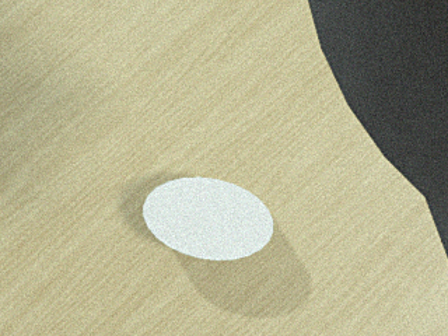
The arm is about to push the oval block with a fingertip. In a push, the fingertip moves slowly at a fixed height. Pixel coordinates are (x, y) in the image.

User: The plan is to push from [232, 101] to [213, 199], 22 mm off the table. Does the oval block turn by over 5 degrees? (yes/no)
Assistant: no
